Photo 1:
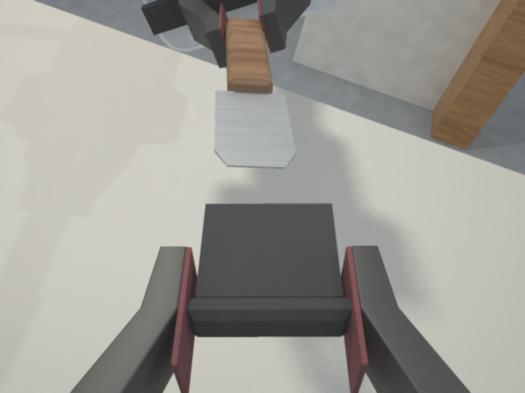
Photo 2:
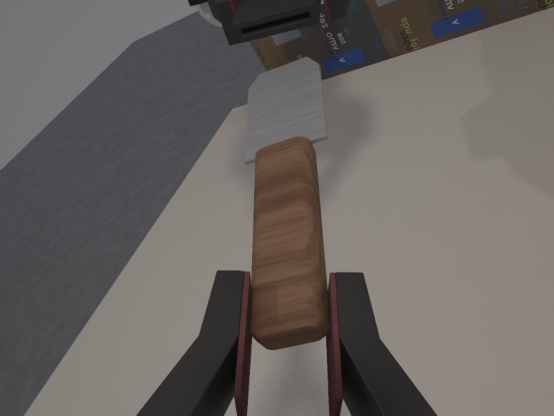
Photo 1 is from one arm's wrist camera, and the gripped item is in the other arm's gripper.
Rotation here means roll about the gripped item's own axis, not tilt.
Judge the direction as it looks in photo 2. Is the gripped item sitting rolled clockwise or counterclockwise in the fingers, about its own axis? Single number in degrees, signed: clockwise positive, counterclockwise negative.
-22
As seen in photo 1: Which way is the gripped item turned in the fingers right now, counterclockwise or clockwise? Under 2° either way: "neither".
clockwise
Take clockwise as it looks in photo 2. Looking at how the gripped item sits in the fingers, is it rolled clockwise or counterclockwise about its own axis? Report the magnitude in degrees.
22° counterclockwise
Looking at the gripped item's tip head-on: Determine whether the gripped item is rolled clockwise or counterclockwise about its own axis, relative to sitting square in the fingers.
clockwise
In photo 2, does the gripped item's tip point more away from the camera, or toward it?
away
